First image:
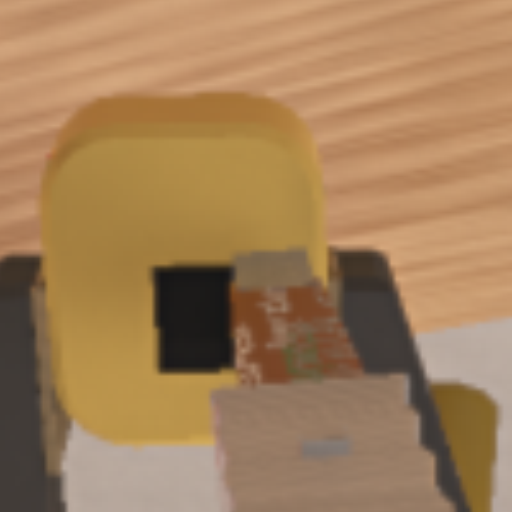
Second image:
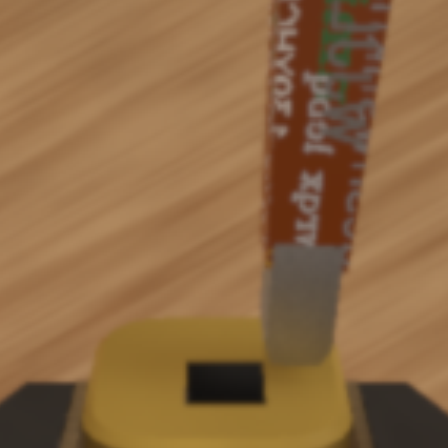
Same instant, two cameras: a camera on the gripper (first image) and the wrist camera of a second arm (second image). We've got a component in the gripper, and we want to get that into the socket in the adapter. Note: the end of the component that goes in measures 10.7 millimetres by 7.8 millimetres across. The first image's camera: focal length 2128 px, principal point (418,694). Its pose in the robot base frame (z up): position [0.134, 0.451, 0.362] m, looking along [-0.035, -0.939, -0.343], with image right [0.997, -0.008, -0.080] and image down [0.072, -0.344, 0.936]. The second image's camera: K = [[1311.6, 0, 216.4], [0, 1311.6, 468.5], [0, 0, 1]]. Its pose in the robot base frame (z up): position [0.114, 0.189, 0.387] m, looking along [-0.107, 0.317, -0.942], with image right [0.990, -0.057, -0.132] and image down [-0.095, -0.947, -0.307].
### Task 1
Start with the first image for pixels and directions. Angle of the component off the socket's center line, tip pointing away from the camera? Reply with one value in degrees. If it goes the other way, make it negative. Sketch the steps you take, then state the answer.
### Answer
If it were straight, the component would be seen about 17° from end-on
It's seen about 18° from end-on
Its tail end leans 18 - 17 = 1° away from the camera, so its tip points towards the camera
So: -1
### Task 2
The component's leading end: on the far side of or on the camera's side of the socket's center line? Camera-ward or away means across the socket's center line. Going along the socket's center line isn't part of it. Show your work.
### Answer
The first image: tip at (270,291), socket at (197,319)
The second image: tip at (292,351), socket at (225,382)
Let g be the gap along the axis, d the offset away from the first image's camera, and s the offset to the right in the first image
s ≈ 7.8 mm
In the first image it looks -3.6 mm out along the axis: 0.3 g + 0.95 d - 0.05 s = -3.6
In the second image it looks 3.7 mm out along the axis: 0.9 g - 0.43 d - 0.02 s = 3.7
Solving: g = 2.3 mm, d = -4.1 mm
So: Camera's side
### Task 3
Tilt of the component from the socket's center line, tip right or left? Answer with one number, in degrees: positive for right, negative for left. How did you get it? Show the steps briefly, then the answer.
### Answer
Tip at (270,291)
50 mm back along its center line: (311,470)
If it were straight, that would be at (275,459)
The difference has a component of 36.4 px right
At about 11.51 px/mm, that's 36.4 / 11.51 = 3.2 mm
Its tail end leans asin(3.2 / 50) = 4° that way, so its tip points left
So: -4
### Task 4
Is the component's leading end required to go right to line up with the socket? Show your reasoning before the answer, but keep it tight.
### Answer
Tip at (270,291), socket at (197,319)
Gap along the axis ≈ 2.4 mm
Pushed straight in, it lands at (269,284)
Its miss has a component of 72.1 px right
Scale that way ≈ 9.22 px/mm
Offset = 72.1 / 9.22 = 7.8 mm
So: No
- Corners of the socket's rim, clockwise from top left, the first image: (151,265), (237,263), (241,371), (157,373)
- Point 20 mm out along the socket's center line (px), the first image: (193,379)
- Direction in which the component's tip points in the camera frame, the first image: [-0.13, -0.48, 0.87]
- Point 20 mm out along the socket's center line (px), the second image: (225,217)
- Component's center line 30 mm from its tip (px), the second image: (318,97)
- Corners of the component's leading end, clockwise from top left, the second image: (267,336), (313,338), (319,366), (271,364)
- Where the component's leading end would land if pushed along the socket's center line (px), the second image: (292,369)
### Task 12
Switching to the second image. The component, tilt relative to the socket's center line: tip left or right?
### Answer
Left
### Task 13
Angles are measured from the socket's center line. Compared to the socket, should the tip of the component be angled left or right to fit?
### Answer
Right.
